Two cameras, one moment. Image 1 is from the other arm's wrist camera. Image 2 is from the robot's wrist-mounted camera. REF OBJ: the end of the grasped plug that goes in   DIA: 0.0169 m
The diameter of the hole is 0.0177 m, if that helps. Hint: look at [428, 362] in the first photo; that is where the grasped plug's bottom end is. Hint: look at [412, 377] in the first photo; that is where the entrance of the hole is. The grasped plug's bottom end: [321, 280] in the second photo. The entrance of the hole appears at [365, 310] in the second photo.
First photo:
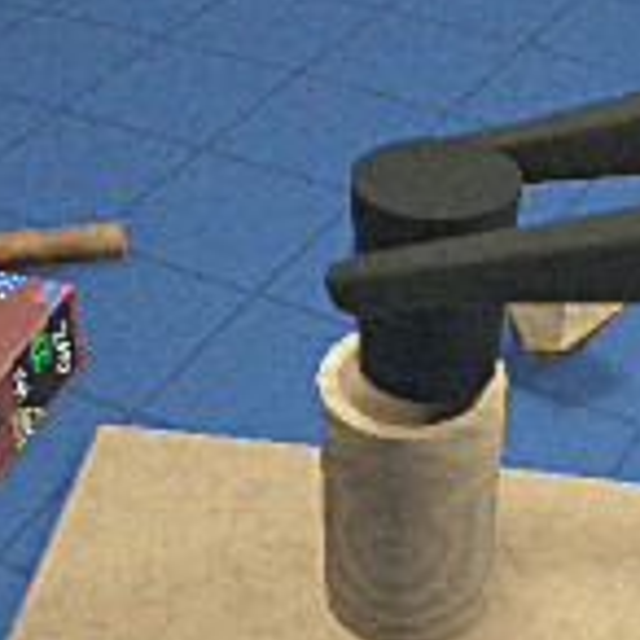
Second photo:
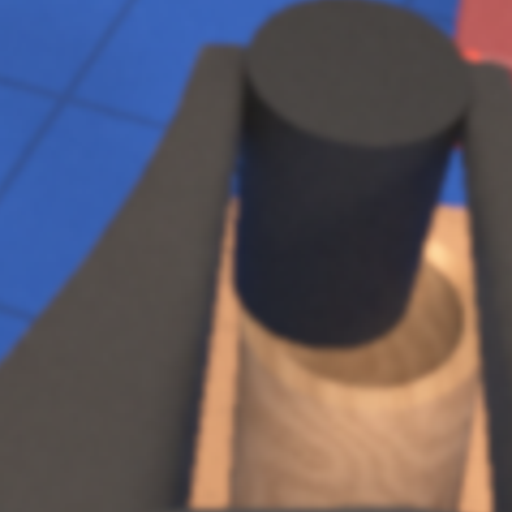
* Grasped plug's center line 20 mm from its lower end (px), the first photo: [435, 208]
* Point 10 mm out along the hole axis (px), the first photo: [413, 309]
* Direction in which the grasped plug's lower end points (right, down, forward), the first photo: [-0.09, 0.71, 0.70]
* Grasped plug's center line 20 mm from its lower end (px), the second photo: [352, 104]
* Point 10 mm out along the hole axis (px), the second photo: [374, 228]
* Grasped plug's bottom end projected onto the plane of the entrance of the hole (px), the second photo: [316, 329]
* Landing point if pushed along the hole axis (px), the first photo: [426, 402]

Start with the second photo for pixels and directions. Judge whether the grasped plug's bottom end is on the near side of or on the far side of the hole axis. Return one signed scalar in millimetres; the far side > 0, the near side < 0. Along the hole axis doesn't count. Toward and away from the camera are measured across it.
-2.8

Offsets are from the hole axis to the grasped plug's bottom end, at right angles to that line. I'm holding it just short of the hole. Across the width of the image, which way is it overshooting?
To the left.

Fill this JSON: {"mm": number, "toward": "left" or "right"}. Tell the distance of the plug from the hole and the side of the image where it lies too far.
{"mm": 4.0, "toward": "left"}

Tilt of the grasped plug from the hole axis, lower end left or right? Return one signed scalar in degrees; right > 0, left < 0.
-3

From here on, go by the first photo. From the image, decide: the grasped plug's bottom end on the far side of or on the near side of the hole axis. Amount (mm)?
Near side, 4.6 mm

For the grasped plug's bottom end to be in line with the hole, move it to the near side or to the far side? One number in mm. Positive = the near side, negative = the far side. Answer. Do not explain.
-4.6
